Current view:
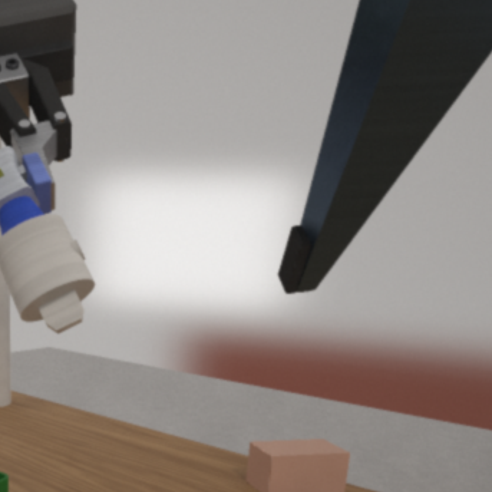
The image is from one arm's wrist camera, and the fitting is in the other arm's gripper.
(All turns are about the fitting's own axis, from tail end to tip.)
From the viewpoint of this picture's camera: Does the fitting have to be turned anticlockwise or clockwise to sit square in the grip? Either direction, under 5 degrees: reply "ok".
clockwise
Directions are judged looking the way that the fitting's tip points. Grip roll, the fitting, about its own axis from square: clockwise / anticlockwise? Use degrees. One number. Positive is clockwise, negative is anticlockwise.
18
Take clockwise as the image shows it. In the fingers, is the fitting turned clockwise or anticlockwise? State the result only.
anticlockwise
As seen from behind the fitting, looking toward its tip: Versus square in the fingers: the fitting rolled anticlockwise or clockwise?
clockwise
